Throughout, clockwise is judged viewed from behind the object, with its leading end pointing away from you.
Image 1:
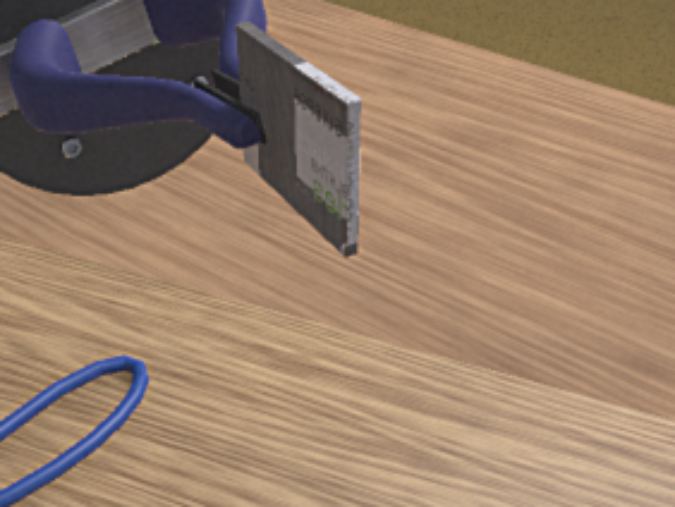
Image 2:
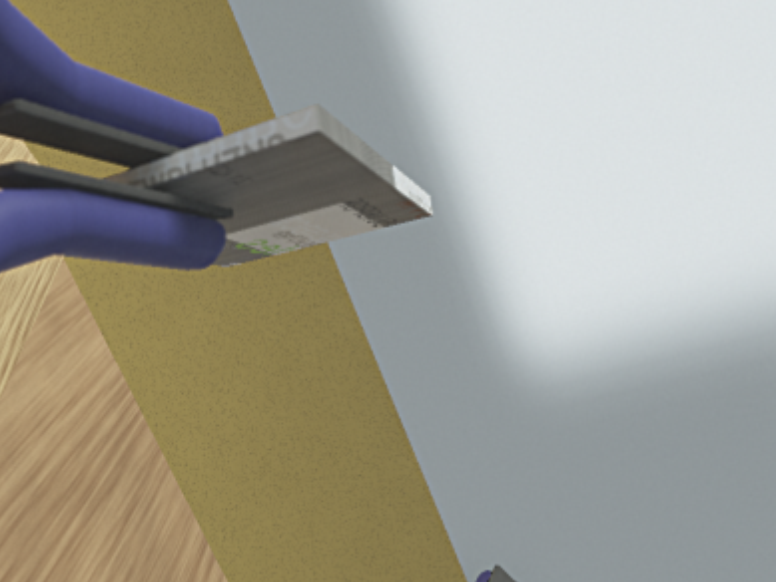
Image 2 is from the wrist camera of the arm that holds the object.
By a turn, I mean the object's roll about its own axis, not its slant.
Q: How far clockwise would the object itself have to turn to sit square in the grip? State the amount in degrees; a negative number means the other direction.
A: 10

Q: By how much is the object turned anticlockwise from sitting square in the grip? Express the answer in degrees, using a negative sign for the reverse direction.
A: 10
